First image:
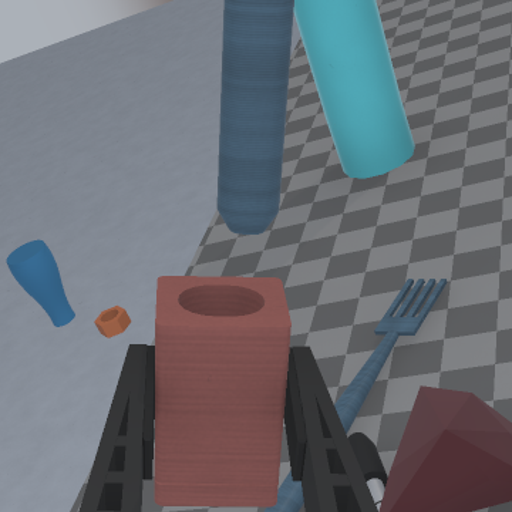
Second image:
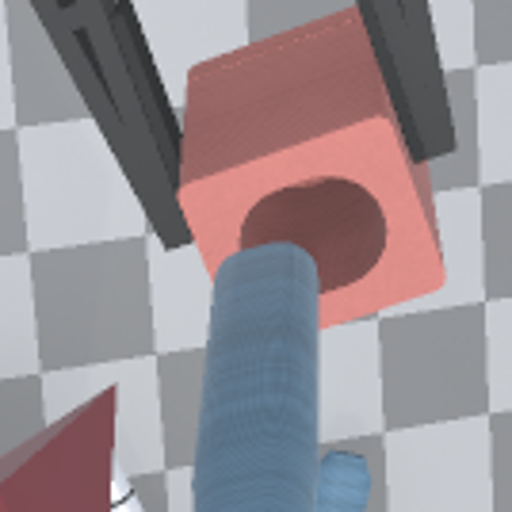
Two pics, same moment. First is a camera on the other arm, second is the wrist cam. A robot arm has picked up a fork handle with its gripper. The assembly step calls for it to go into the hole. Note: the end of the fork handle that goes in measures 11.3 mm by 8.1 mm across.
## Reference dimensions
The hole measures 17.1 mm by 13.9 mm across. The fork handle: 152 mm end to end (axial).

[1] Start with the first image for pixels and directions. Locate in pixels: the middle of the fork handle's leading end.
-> [246, 228]
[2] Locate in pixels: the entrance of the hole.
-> [221, 300]
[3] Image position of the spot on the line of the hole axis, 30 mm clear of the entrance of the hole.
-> [227, 151]
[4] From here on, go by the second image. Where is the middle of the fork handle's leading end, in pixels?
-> [266, 269]
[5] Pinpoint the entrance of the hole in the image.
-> [312, 238]
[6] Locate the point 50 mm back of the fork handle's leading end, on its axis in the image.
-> [256, 450]
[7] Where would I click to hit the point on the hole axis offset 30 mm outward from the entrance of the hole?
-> [318, 348]
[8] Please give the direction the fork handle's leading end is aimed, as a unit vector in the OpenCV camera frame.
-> [0.07, -0.44, 0.90]
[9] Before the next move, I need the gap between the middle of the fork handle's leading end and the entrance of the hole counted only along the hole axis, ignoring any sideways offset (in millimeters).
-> 17 mm
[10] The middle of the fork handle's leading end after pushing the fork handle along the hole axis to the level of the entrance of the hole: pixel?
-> [266, 210]
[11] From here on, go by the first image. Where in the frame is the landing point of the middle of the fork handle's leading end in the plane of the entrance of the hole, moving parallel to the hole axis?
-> [242, 312]
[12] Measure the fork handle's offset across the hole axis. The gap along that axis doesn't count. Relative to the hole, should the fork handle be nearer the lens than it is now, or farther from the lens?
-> Farther
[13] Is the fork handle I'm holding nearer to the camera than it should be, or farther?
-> It's nearer than it should be.
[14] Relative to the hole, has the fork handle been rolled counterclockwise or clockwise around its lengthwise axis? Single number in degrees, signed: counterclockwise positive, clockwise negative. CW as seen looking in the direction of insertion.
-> -5.6
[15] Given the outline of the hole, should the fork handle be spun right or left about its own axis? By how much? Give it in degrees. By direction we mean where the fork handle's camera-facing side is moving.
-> Right, 5.6°
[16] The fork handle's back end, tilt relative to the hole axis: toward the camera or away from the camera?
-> Toward
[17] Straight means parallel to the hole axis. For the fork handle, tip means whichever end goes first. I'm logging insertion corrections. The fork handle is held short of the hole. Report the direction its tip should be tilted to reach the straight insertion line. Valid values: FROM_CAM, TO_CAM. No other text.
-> TO_CAM
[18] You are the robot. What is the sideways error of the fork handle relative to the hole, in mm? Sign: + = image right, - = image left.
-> +4 mm
